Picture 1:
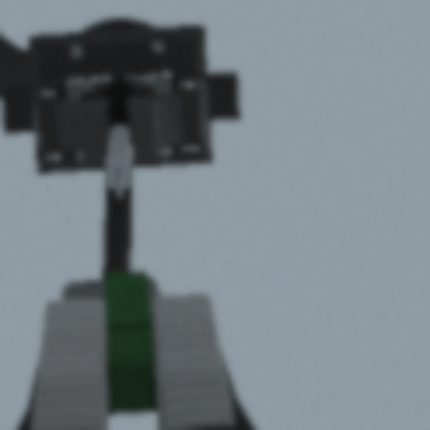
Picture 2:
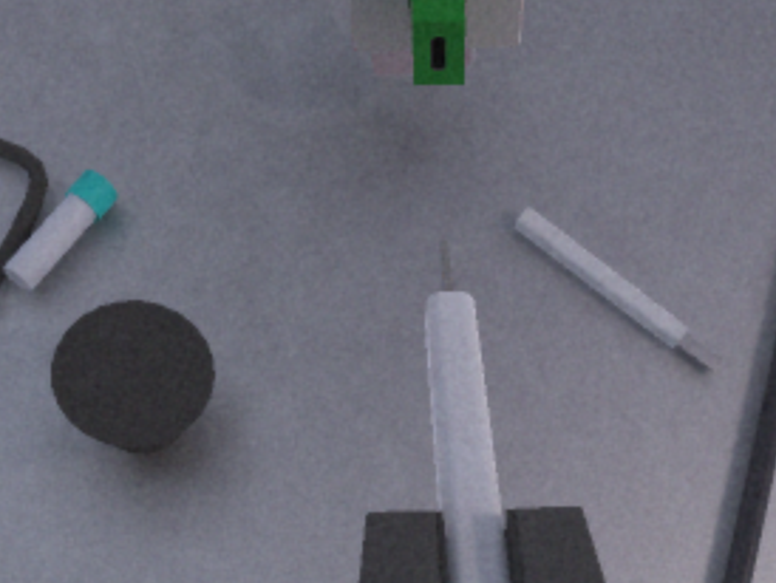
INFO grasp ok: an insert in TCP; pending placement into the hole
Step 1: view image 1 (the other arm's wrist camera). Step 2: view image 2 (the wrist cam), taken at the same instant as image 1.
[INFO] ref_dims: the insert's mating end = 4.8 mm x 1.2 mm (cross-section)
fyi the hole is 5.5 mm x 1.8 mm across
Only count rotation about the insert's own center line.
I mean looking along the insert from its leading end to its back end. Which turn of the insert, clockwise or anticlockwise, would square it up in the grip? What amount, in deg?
1 degree clockwise
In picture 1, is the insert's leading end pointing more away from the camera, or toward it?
Toward
